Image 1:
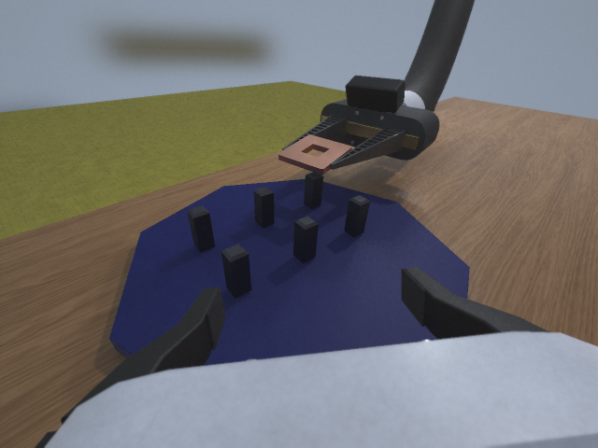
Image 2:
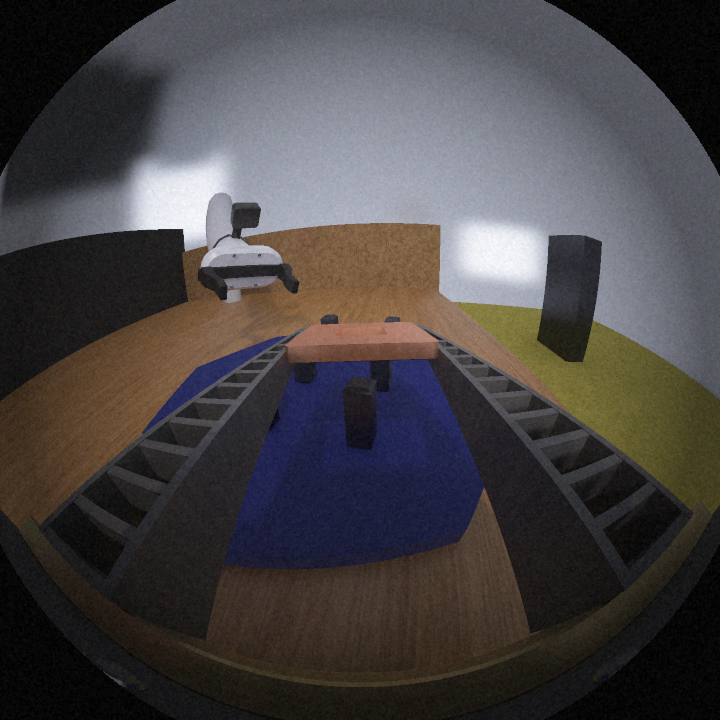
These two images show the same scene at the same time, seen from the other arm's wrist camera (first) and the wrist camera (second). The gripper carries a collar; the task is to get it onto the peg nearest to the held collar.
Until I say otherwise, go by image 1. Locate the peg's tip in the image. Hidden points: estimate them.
(314, 174)
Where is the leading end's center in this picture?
(315, 155)
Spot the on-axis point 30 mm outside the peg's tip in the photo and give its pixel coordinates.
(316, 146)
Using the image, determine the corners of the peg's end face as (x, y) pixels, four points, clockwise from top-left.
(308, 173), (315, 171), (321, 174), (314, 176)
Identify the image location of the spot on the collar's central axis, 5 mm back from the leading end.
(315, 151)
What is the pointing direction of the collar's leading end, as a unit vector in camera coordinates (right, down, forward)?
[0.04, 0.75, 0.66]
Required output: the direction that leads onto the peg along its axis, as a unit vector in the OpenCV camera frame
[-0.04, 0.82, 0.57]
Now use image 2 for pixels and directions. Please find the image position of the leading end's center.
(361, 344)
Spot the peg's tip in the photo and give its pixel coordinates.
(360, 382)
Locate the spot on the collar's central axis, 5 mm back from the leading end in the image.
(361, 333)
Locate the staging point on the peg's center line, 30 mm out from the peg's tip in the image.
(358, 321)
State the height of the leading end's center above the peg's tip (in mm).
19
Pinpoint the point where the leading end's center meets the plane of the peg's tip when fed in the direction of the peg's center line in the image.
(362, 382)
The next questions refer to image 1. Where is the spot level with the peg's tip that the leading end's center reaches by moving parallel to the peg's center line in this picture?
(314, 173)
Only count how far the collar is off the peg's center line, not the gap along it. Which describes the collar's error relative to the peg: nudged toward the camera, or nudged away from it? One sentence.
It's nudged away from the camera.
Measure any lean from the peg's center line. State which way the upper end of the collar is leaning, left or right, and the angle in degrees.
Left, 4.2 degrees
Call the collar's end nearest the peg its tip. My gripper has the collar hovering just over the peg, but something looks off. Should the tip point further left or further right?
Further left.
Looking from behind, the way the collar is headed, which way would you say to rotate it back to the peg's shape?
Clockwise.
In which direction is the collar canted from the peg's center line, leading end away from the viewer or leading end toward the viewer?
Away
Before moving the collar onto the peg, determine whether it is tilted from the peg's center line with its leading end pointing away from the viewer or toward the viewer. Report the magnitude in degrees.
7.0° away
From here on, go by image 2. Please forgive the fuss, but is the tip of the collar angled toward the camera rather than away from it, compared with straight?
Yes
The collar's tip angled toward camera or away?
toward
